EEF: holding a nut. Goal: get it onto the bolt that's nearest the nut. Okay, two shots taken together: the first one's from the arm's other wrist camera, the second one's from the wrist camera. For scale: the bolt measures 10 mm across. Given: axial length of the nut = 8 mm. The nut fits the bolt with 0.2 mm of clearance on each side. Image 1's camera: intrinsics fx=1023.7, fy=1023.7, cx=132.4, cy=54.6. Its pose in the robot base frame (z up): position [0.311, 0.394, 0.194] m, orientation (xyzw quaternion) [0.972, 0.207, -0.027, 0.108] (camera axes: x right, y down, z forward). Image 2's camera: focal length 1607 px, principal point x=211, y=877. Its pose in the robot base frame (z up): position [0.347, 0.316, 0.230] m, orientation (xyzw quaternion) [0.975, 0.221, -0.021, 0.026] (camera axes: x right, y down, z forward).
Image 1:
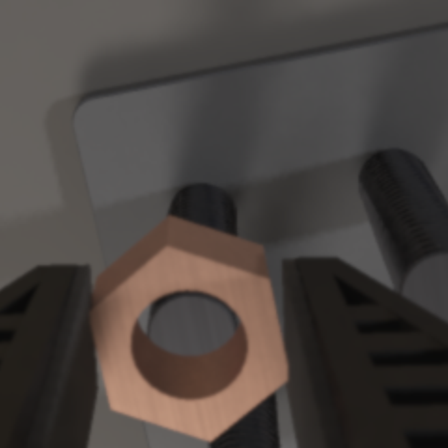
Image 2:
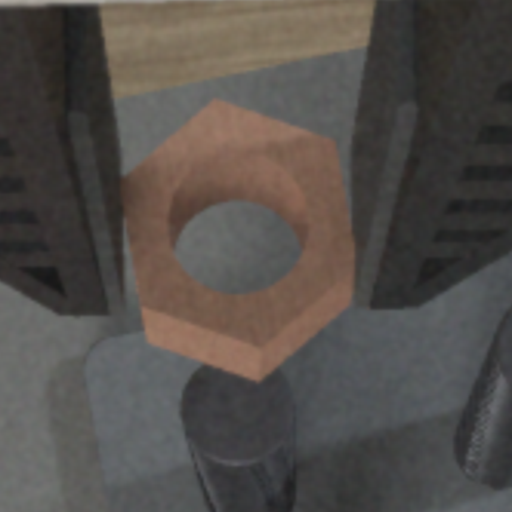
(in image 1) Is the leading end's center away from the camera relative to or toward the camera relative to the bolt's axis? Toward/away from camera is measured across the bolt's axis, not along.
toward
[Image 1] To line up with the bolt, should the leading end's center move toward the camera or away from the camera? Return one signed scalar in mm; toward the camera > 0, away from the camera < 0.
-8.4
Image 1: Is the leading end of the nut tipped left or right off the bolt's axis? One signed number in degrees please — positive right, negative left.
-2
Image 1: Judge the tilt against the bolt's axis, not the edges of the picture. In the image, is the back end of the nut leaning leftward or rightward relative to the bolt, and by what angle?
Rightward, 2°
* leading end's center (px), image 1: x=189, y=305
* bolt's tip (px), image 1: x=191, y=336
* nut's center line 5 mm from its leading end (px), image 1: x=189, y=328
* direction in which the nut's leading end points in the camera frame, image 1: [0.06, -0.17, 0.98]
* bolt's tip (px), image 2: x=237, y=407
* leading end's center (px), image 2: x=237, y=266
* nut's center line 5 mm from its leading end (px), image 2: x=237, y=242
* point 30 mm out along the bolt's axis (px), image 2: x=220, y=293
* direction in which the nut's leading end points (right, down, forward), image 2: [0.01, -0.01, 1.00]
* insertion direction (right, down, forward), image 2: [0.05, -0.04, 1.00]
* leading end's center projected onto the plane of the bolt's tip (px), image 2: x=242, y=308
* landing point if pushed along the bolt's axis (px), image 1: x=193, y=262
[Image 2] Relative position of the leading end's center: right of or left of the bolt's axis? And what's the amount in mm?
right, 1.4 mm
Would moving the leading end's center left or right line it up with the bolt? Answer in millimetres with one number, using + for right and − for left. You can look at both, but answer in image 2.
-1.4
